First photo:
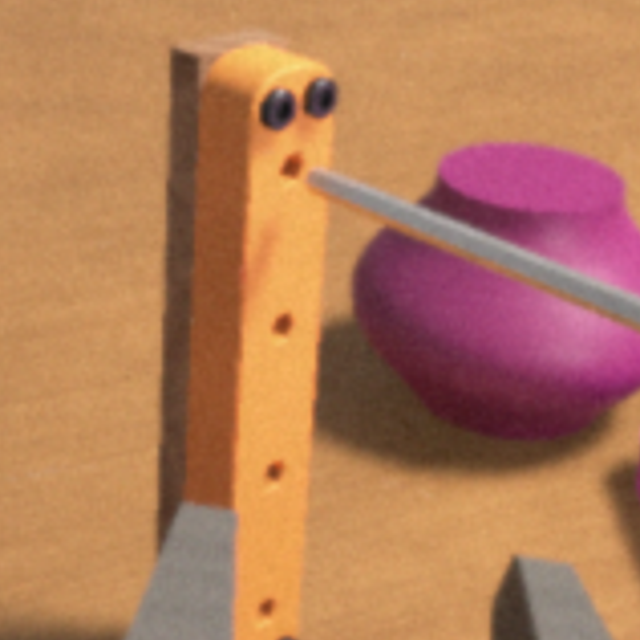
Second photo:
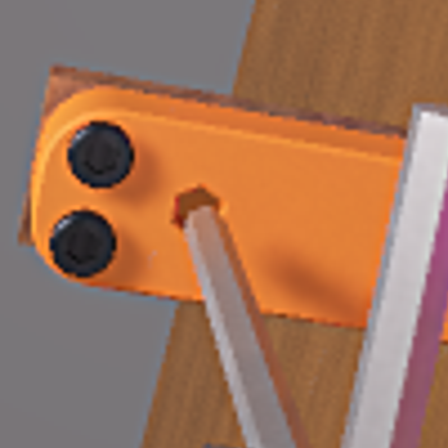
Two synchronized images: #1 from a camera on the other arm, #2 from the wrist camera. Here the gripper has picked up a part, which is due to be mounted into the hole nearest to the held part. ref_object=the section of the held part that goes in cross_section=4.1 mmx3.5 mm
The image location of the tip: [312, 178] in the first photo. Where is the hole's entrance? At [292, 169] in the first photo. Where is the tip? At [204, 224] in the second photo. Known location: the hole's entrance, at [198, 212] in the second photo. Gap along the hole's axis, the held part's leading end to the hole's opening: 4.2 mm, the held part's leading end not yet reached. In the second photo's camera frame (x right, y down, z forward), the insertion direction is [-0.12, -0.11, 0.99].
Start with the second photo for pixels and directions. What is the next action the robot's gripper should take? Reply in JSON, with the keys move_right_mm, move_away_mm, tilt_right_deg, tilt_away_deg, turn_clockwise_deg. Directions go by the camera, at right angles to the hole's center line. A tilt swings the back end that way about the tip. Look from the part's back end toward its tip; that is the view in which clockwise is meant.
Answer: {"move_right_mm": -0.2, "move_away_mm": -0.1, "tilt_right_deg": 0, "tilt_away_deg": 0, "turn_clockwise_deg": 0}
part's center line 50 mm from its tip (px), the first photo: [599, 298]
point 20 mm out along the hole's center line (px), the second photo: [217, 273]
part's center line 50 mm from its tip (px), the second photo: [268, 416]
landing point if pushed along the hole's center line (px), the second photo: [200, 213]
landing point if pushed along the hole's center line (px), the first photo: [292, 170]
